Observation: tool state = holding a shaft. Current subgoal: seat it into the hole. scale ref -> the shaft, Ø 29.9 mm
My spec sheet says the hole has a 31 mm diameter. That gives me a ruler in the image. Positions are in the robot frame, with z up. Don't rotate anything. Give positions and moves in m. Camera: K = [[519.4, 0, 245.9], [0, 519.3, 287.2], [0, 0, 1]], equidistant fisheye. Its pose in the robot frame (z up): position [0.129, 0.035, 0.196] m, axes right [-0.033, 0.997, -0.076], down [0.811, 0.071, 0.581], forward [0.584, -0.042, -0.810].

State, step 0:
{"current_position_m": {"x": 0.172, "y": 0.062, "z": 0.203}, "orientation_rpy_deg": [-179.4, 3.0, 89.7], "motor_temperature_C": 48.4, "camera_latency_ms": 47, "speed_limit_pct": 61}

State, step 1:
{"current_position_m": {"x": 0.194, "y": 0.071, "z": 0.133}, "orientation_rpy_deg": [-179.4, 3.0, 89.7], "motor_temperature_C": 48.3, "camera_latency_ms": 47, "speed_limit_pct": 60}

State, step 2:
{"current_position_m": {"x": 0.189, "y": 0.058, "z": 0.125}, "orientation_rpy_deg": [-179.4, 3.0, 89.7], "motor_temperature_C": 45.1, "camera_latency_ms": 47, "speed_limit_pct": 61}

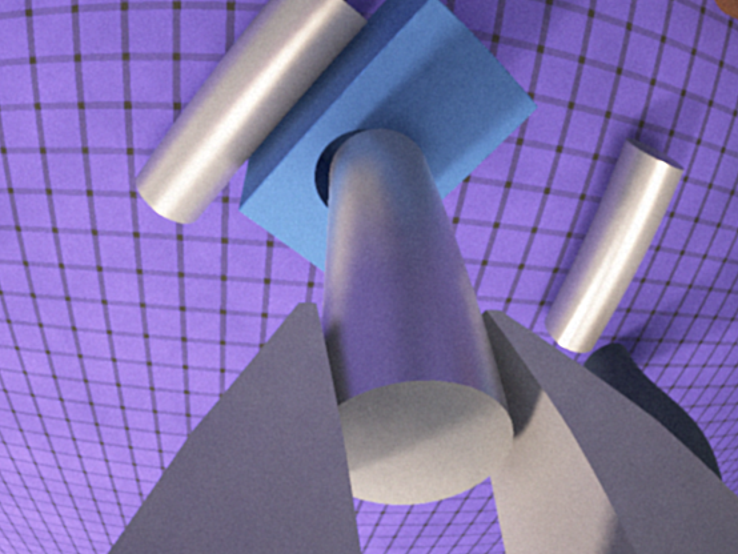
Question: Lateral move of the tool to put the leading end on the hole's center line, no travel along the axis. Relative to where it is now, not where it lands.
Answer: {"x": 0.002, "y": -0.004, "z": 0.000}
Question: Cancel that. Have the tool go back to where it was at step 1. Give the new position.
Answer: {"x": 0.194, "y": 0.071, "z": 0.133}
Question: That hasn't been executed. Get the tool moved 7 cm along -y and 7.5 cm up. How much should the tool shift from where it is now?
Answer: {"x": 0.000, "y": -0.070, "z": 0.075}
